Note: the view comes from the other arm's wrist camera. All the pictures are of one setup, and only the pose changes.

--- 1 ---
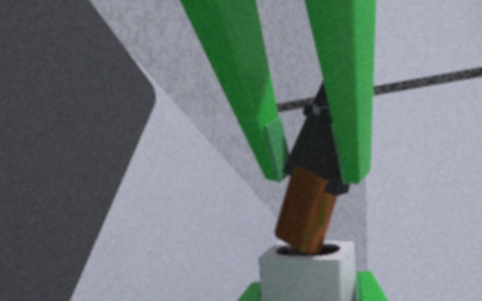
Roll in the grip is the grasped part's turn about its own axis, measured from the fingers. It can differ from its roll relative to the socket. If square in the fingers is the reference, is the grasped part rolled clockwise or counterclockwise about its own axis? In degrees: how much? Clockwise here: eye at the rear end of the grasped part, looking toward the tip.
Counterclockwise, 1°
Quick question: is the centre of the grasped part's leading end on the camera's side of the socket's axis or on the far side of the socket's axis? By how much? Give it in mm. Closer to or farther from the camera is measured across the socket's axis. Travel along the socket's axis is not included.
Camera's side, 1 mm
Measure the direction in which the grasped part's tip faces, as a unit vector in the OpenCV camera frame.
[-0.29, 0.95, 0.12]

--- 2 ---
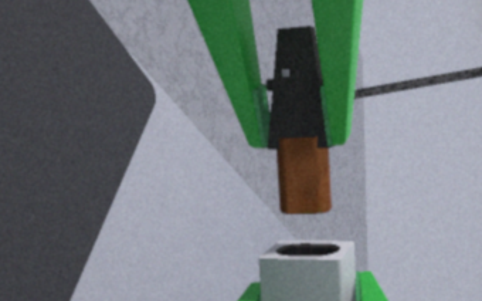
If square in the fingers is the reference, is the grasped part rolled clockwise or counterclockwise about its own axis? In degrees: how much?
0°
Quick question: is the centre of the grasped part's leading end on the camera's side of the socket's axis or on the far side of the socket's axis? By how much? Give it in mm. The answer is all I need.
0 mm
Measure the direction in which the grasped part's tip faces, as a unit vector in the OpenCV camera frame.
[0.05, 1.00, 0.03]

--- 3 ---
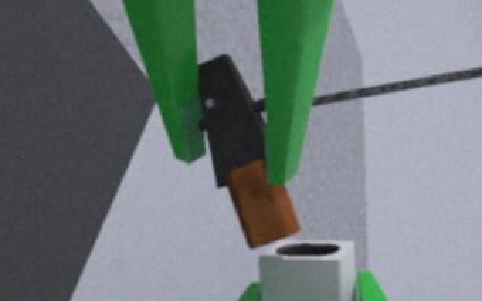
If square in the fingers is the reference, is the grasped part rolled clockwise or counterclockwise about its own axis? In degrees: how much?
Counterclockwise, 12°
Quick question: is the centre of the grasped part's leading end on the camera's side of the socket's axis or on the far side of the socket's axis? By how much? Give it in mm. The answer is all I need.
Camera's side, 8 mm
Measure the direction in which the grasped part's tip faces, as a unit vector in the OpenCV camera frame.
[0.35, 0.93, -0.09]

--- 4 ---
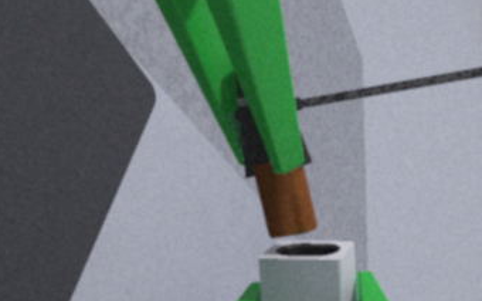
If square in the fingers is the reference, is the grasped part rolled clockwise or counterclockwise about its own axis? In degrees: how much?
Counterclockwise, 31°
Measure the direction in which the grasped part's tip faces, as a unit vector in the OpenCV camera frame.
[0.23, 0.97, 0.00]

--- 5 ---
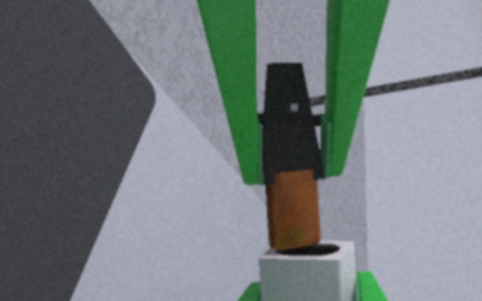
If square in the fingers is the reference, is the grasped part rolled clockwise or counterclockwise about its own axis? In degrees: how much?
0°
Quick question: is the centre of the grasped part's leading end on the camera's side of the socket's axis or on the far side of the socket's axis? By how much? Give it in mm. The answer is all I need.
Far side, 1 mm
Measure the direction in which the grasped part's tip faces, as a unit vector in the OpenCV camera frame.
[0.06, 1.00, 0.00]
